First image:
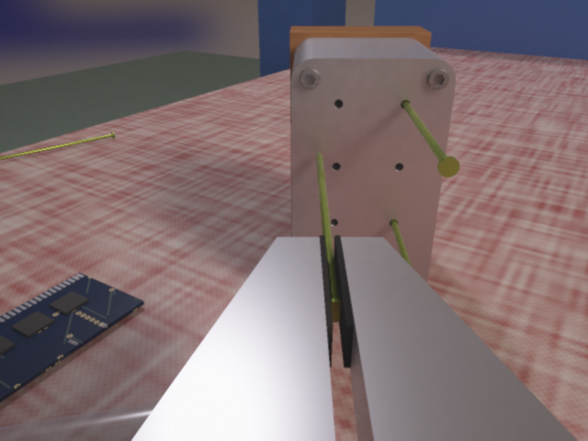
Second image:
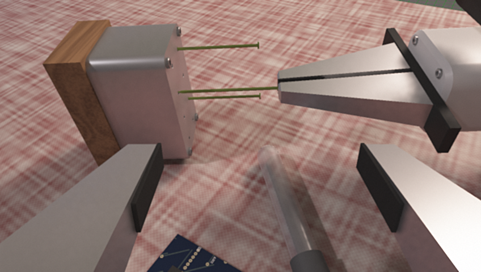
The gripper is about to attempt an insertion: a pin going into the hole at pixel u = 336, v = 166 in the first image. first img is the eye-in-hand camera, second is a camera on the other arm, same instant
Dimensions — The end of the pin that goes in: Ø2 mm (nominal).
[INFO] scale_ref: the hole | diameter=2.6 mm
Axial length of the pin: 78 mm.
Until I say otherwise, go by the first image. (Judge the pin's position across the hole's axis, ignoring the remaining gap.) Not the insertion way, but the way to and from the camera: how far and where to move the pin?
5.5 mm farther from the camera

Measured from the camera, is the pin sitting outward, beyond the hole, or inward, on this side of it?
Inward

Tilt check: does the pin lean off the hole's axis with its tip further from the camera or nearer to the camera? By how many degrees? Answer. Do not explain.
0°

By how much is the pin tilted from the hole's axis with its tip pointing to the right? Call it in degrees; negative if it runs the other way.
-1

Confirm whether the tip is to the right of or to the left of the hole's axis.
Left
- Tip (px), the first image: [318, 152]
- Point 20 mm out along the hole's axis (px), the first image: [339, 192]
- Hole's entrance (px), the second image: [178, 93]
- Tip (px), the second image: [177, 92]
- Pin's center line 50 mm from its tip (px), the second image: [260, 88]
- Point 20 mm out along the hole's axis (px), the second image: [210, 91]
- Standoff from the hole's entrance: 1.0 mm
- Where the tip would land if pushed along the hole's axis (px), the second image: [175, 92]
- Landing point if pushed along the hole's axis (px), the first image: [318, 151]

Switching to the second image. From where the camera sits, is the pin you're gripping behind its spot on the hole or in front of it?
In front

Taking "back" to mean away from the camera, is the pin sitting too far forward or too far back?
too far forward
